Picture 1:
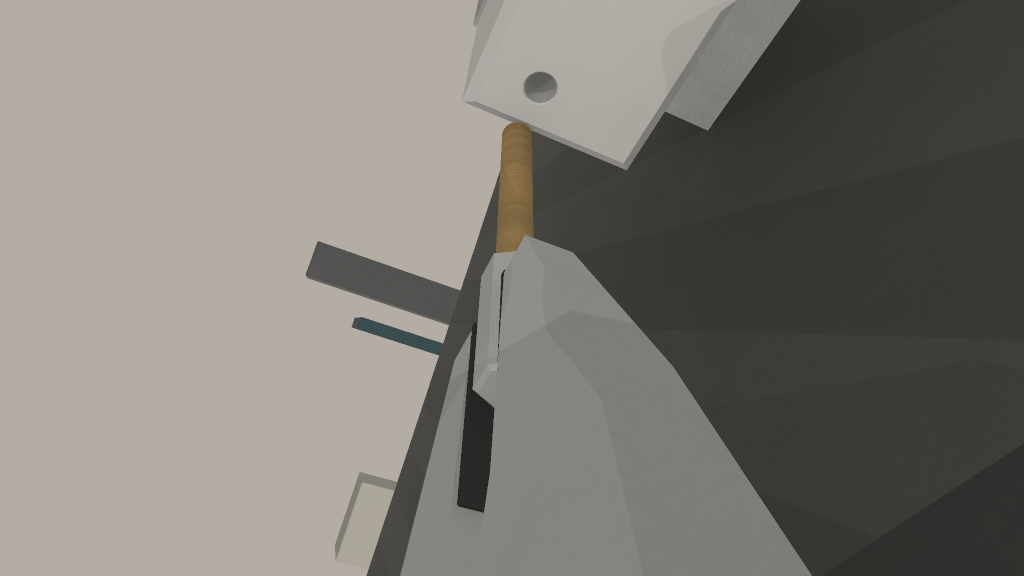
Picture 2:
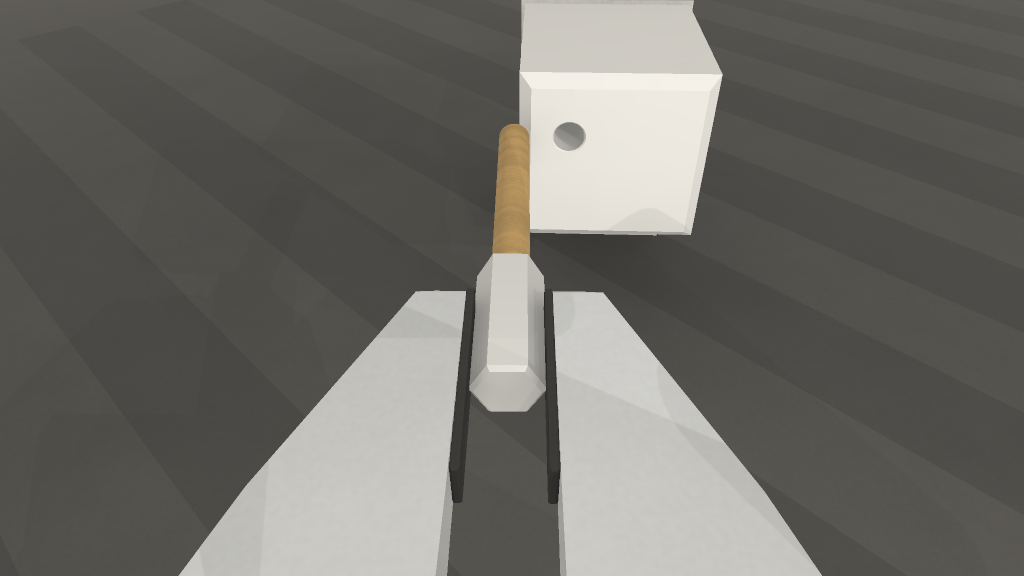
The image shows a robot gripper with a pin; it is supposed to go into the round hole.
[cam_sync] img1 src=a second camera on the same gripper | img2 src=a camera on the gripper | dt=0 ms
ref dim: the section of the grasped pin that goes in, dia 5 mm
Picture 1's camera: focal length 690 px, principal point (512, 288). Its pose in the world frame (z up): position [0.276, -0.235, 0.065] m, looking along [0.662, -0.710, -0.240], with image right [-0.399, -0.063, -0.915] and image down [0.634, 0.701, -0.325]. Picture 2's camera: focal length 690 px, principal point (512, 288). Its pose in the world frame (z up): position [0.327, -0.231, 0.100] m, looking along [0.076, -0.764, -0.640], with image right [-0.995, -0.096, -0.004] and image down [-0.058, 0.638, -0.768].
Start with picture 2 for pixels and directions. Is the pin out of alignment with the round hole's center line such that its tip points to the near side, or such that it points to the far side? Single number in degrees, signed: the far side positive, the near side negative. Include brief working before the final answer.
If it were straight, the pin would be seen about 28° from end-on
It's seen about 28° from end-on
Its rear end leans 28 - 28 = 0°
So: 0
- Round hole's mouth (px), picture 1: (540, 88)
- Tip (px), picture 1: (517, 135)
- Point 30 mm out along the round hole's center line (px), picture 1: (537, 194)
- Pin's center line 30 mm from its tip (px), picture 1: (514, 243)
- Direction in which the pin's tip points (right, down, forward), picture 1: [0.02, -0.65, 0.76]
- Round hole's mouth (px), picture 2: (568, 137)
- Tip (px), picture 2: (514, 137)
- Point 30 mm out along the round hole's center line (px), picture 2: (573, 242)
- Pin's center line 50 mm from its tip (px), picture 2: (508, 351)
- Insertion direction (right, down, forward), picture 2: [0.04, -0.64, 0.77]
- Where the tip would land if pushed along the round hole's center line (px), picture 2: (514, 136)
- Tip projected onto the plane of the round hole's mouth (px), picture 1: (517, 135)
